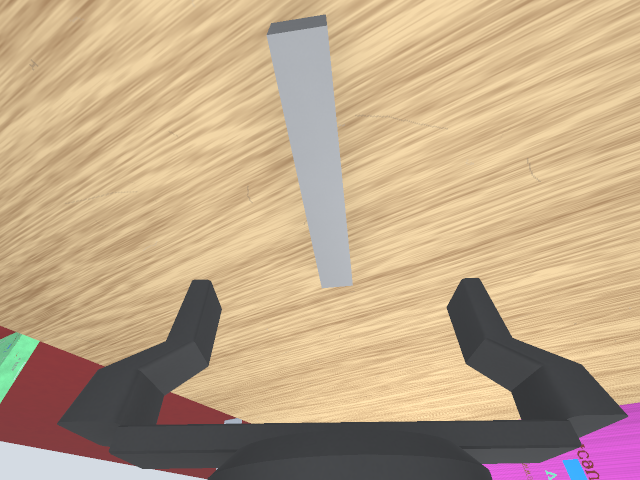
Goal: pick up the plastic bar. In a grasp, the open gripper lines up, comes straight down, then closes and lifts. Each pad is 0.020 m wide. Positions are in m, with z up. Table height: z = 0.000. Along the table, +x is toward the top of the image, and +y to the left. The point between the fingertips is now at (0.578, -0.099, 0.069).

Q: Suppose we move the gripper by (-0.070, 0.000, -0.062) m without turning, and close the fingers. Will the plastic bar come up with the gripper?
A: Yes.

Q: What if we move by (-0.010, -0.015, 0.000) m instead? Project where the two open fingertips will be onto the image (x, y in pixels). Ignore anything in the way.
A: (263, 309) and (485, 308)

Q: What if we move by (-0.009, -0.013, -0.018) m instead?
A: (262, 272) and (465, 271)

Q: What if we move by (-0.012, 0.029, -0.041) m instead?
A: (179, 238) and (359, 238)
